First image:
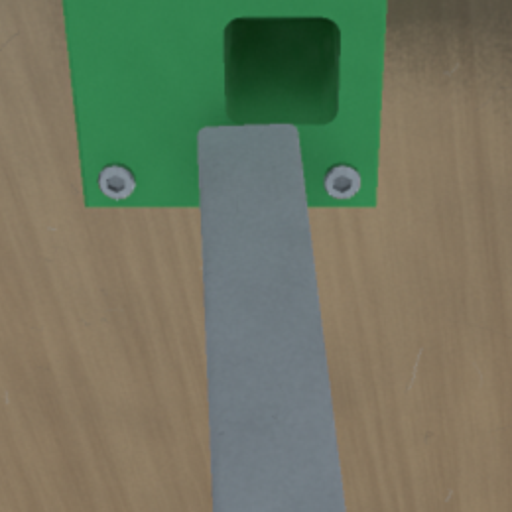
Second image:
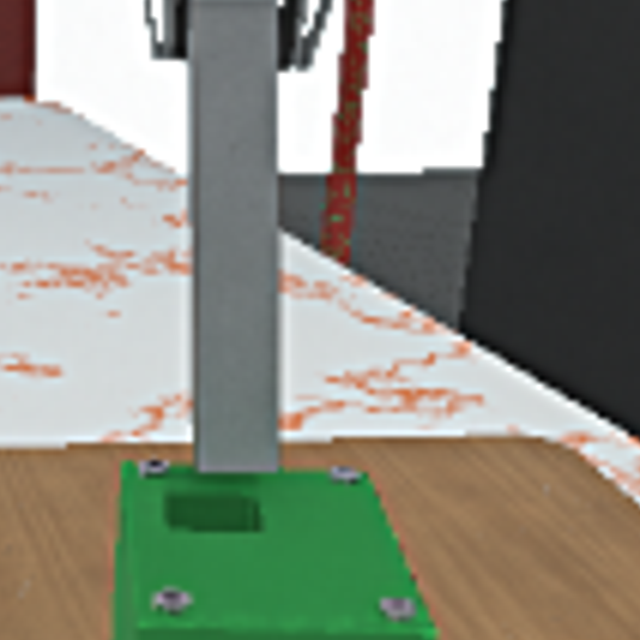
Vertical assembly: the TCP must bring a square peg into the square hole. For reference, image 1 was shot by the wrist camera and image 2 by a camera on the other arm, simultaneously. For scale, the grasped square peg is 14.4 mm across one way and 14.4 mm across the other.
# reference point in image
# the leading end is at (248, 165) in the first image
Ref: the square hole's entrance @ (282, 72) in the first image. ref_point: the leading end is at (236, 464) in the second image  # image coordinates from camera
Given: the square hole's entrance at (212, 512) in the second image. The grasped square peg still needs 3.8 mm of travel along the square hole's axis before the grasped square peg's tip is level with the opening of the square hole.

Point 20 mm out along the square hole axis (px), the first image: (281, 137)
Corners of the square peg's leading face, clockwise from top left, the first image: (196, 127), (298, 123), (296, 201), (201, 205)
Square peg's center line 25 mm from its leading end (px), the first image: (258, 285)
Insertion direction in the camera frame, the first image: [0.00, -0.61, 0.79]
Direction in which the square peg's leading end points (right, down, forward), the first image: [-0.07, -0.75, 0.66]
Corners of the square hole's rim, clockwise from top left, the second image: (160, 491), (255, 495), (266, 533), (166, 530)
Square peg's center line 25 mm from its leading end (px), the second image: (234, 322)
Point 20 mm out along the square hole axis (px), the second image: (221, 400)
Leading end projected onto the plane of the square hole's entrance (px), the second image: (234, 484)
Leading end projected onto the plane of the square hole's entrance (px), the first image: (248, 153)

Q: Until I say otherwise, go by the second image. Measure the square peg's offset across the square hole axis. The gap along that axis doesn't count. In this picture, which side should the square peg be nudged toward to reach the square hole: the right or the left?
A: It should be nudged toward the left.

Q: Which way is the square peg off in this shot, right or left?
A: It's off to the right.

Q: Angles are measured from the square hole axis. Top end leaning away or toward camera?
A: away

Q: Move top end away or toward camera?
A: toward

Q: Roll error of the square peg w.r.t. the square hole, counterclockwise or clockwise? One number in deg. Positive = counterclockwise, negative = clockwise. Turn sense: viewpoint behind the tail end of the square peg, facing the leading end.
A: 0.0

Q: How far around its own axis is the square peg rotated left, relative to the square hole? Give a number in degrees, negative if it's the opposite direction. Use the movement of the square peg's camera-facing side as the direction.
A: 0.0

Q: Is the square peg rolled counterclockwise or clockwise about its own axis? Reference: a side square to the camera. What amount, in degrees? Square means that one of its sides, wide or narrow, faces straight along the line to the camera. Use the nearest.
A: Can't tell exactly from this view: somewhere between 8.0 degrees clockwise and 27.0 degrees counterclockwise. A closer look or another angle would help.

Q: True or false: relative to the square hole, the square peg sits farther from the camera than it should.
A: True
